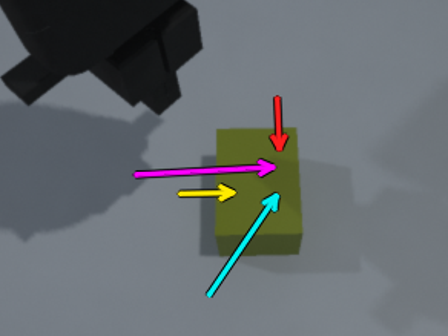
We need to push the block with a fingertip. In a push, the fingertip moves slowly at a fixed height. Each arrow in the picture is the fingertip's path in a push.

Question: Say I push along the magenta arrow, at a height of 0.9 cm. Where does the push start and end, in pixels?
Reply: From (136, 174) to (272, 167)

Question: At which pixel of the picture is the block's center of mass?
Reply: (258, 192)

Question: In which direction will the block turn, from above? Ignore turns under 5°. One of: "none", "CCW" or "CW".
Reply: CW
